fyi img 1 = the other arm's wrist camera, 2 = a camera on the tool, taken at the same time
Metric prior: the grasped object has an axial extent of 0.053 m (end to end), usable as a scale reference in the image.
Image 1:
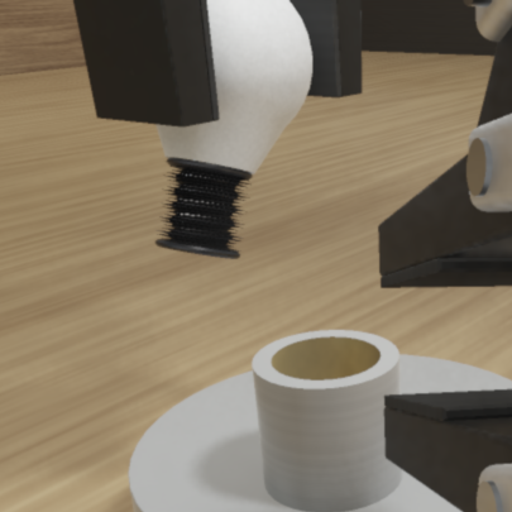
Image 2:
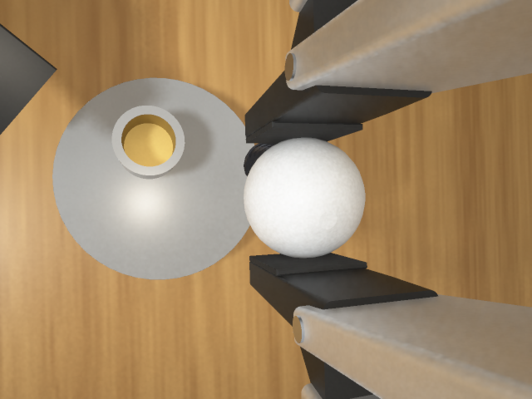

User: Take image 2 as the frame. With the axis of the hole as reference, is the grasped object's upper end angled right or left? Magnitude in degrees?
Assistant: Right, 1°
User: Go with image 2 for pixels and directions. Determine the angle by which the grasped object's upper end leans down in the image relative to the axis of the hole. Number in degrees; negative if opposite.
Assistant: +20
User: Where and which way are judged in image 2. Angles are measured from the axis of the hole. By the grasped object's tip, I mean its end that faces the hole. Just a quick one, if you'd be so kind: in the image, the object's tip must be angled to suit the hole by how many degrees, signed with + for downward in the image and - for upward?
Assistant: +20°
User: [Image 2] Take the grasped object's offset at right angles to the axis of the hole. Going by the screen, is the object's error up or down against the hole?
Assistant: The error is down on the screen.
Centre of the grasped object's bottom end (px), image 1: (197, 252)
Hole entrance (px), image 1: (326, 357)
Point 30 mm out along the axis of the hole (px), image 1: (314, 180)
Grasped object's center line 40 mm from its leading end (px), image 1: (228, 44)
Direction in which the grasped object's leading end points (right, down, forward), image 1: [-0.17, 0.98, 0.10]
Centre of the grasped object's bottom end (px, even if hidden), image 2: (266, 163)
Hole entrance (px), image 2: (149, 140)
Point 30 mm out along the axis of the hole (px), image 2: (150, 124)
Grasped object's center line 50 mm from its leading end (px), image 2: (322, 215)
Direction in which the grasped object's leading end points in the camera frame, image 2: [-0.28, -0.33, 0.90]
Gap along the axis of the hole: 9.9 mm
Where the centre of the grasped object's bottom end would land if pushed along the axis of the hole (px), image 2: (258, 166)
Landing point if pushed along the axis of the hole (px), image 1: (203, 299)
